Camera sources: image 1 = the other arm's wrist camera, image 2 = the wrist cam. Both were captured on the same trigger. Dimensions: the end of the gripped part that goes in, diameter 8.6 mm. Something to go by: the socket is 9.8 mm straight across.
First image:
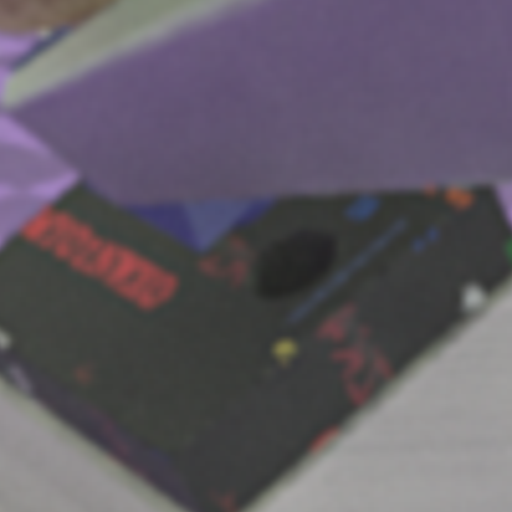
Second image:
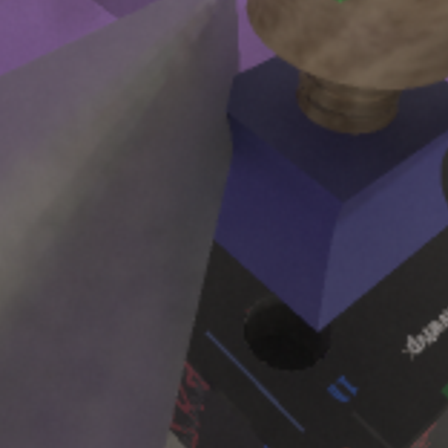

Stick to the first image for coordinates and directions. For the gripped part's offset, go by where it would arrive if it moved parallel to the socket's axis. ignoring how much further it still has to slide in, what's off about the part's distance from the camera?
it's too far
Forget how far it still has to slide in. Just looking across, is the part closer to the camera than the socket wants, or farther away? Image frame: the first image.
farther away
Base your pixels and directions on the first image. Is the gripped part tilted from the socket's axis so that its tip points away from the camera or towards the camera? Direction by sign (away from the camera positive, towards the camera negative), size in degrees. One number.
2
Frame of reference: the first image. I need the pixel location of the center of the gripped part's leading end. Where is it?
(242, 198)
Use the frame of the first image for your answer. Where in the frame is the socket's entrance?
(292, 263)
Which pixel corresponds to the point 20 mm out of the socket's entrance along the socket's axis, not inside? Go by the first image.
(206, 111)
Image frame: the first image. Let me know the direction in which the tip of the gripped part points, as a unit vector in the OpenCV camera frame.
[0.51, 0.60, 0.62]
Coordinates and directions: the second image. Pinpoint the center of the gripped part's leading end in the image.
(315, 262)
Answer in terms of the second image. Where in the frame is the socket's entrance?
(288, 330)
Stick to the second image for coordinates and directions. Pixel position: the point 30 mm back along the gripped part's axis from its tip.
(359, 34)
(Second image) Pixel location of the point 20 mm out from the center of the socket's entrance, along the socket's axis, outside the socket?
(323, 191)
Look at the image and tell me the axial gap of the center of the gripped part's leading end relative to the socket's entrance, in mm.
8.2 mm
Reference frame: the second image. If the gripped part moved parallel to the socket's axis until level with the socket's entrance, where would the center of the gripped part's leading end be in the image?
(301, 317)
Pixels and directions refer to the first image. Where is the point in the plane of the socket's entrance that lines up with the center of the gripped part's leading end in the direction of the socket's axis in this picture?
(277, 258)
